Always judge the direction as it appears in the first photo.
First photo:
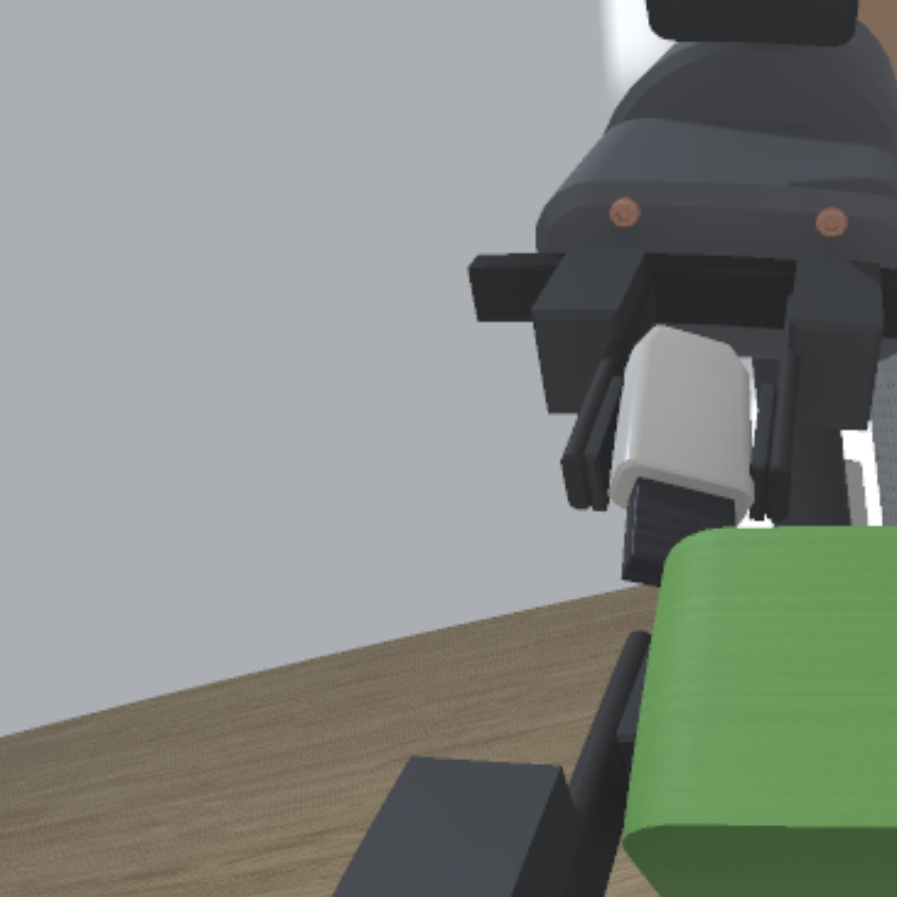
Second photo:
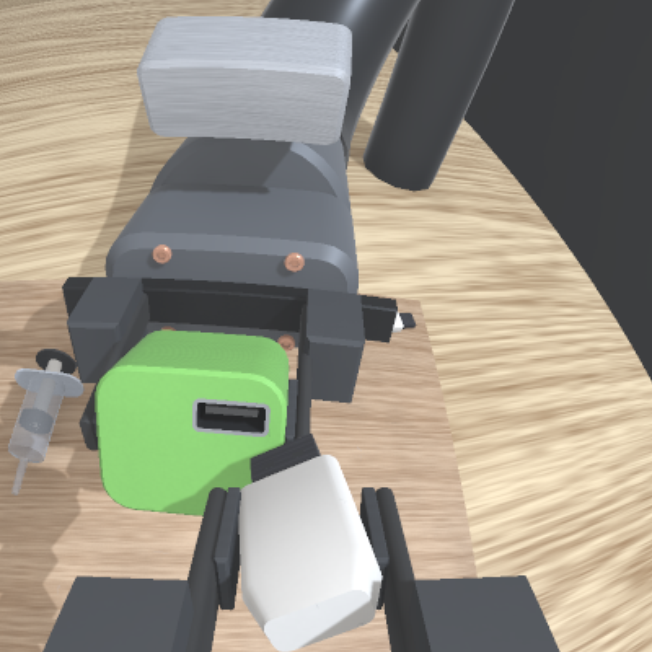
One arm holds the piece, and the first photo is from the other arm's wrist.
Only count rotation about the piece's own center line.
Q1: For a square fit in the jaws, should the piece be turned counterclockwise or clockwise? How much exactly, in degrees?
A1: counterclockwise, 21.2°

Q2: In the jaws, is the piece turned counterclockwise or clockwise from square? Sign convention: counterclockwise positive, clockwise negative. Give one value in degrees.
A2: -21.2
